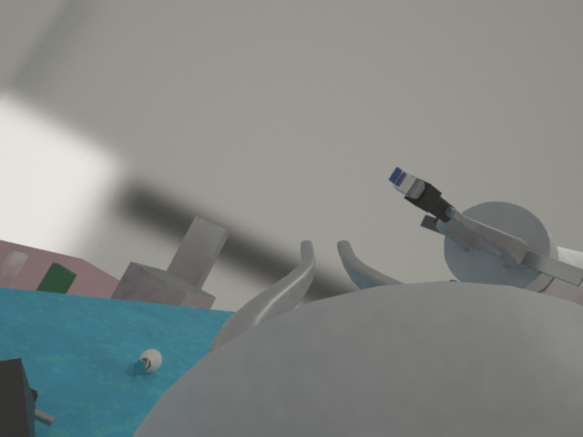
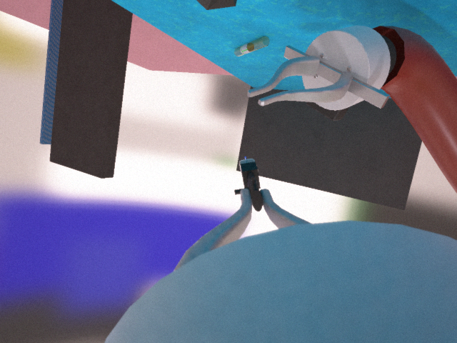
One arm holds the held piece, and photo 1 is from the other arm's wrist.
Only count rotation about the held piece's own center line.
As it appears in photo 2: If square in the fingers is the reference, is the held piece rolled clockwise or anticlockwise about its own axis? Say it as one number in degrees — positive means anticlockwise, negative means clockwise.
10
